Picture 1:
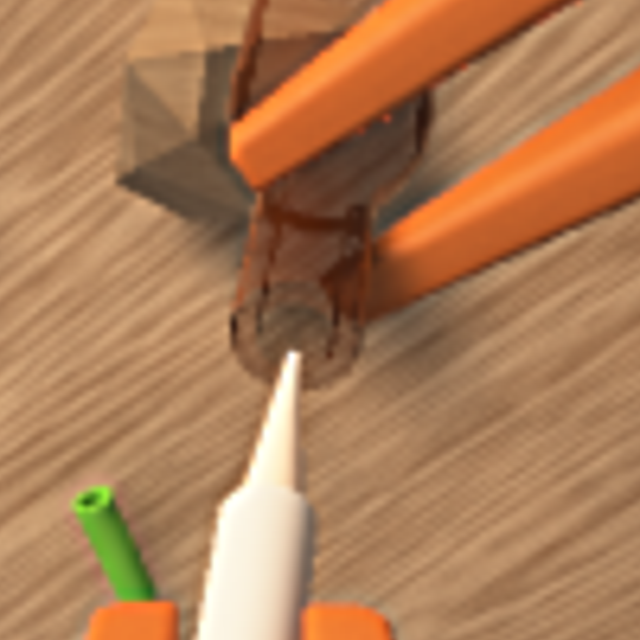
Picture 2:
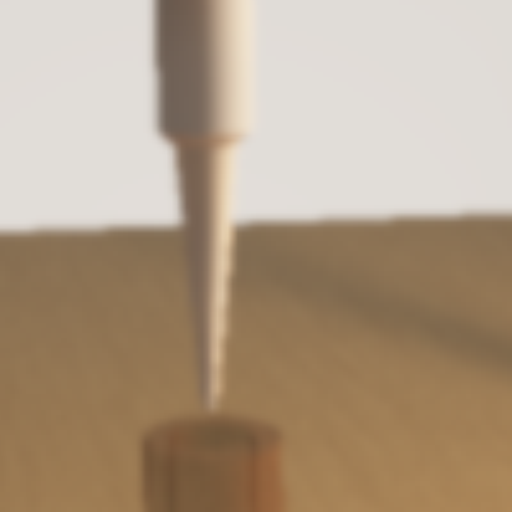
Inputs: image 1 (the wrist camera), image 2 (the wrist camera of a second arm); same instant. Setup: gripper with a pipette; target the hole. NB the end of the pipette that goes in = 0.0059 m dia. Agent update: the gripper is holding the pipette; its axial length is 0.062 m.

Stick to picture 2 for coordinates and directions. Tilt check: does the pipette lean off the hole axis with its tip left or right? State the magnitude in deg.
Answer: 0°
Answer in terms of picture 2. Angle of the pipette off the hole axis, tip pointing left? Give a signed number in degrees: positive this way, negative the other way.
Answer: 0
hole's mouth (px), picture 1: (295, 337)
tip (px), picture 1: (294, 355)
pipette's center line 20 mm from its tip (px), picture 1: (275, 479)
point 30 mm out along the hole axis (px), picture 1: (265, 528)
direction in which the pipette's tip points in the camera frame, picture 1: [0.13, -0.55, 0.83]
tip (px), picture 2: (208, 408)
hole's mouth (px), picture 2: (212, 436)
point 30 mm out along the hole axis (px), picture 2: (208, 119)
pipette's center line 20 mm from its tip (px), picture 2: (205, 199)
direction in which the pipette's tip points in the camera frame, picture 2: [0.02, 0.96, 0.27]
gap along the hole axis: 3 mm
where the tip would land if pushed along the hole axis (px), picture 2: (209, 436)
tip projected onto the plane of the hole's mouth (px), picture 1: (297, 339)
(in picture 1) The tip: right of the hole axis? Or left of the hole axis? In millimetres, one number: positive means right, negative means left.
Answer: 0
